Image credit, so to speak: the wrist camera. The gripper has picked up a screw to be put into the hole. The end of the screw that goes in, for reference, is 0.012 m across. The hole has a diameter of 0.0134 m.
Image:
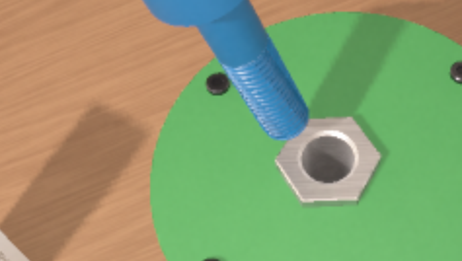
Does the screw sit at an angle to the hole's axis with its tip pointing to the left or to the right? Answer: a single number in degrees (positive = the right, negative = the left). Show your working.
Tip at (286, 119)
30 mm back along its center line: (245, 51)
If it were straight, that would be at (278, 48)
The difference has a component of 32.9 px to the left
At about 4.82 px/mm, that's 32.9 / 4.82 = 6.8 mm
Its upper end leans asin(6.8 / 30) = 13° that way, so its tip points to the right
=> 13
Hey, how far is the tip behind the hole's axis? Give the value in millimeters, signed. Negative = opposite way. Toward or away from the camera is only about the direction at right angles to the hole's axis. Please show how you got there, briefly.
Tip at (286, 119), hole at (327, 157)
Gap along the axis ≈ 13.6 mm
Pushed straight in, it lands at (289, 146)
Its miss has a component of 13.7 px away from the viewer
Scale that way ≈ 3.52 px/mm
Offset = 13.7 / 3.52 = 3.9 mm
=> 3.9
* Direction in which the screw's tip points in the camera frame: [0.34, 0.55, 0.76]
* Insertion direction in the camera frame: [0.12, 0.57, 0.81]
